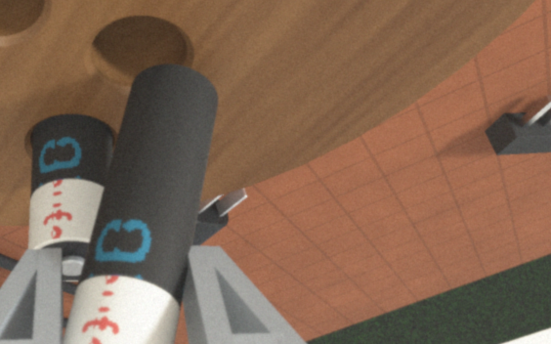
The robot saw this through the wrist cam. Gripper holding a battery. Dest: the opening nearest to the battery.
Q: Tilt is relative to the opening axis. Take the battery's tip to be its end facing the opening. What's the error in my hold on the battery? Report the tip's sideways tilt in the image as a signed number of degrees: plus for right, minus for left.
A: 13°
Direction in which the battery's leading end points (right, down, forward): [0.19, -0.83, 0.53]
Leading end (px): x=174, y=95
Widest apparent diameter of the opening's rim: 97 px
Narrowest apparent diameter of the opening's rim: 71 px
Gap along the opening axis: 3 mm
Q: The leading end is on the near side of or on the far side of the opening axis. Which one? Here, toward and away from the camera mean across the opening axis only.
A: Far side
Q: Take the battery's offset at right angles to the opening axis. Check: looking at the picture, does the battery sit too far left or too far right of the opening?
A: Too far right
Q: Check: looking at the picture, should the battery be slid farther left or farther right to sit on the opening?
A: Farther left
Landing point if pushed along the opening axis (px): x=173, y=83
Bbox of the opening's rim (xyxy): [90, 20, 187, 91]
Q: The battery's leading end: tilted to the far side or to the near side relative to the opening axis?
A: Far side
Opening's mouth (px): x=139, y=58
